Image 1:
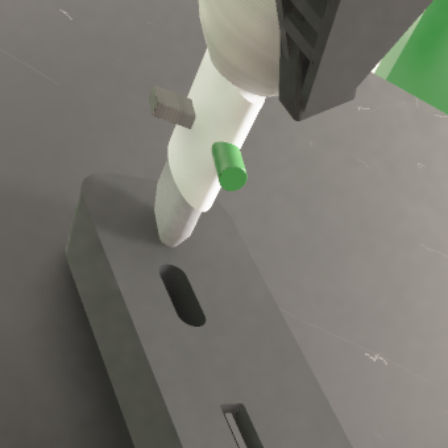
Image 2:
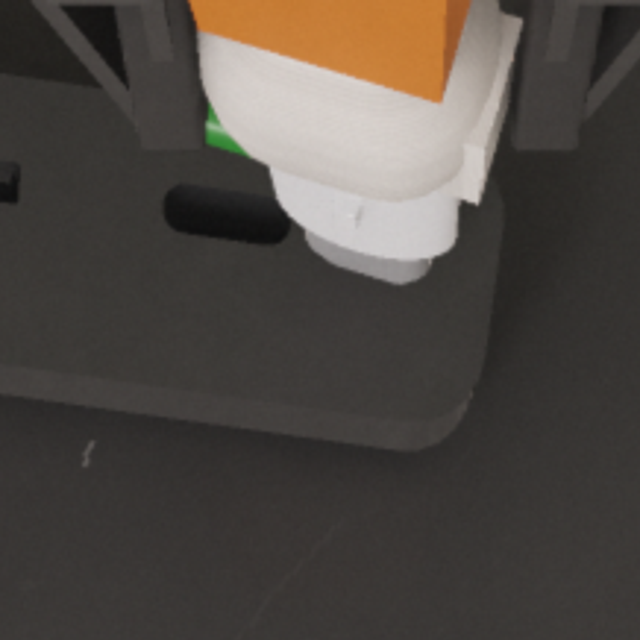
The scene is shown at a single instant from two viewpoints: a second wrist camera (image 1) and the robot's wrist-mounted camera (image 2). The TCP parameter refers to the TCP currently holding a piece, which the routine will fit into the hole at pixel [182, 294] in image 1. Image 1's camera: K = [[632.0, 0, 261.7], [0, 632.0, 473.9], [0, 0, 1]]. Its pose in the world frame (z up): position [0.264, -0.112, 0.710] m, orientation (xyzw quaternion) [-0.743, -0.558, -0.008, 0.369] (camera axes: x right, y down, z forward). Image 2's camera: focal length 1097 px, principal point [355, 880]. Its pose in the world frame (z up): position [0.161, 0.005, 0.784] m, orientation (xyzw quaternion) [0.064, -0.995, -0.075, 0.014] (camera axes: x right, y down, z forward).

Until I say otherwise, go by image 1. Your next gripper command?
Tilt the piece's rear end 3 degrees left and 3 degrees away from the camera, pivoting on its leading end. Twist it 10 degrees counterclockwise, as seen from its rear end. Shift the piece 7.7 mm right and 17.2 mm towards the camera. Then slide it straight in.
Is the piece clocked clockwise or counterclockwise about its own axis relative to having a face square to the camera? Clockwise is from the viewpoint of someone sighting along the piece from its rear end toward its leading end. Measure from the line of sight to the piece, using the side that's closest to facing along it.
counterclockwise
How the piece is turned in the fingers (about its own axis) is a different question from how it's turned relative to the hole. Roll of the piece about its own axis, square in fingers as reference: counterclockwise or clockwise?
clockwise
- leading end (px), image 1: [166, 226]
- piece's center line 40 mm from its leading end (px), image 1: [256, 25]
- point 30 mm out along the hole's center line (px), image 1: [246, 149]
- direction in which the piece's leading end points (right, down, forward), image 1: [-0.46, 0.48, 0.74]
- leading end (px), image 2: [370, 258]
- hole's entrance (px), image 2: [226, 214]
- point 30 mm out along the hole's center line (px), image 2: [197, 78]
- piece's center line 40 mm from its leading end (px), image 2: [352, 80]
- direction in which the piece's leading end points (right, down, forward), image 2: [0.05, -0.16, 0.99]
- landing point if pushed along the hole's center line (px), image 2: [370, 260]
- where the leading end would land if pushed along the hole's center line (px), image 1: [164, 229]
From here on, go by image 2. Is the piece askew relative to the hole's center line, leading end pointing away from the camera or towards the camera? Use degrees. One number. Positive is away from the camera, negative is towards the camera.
0
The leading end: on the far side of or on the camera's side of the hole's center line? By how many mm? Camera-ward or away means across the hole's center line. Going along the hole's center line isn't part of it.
camera's side, 6.6 mm
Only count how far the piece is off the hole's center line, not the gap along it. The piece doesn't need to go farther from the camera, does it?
Yes, it does.
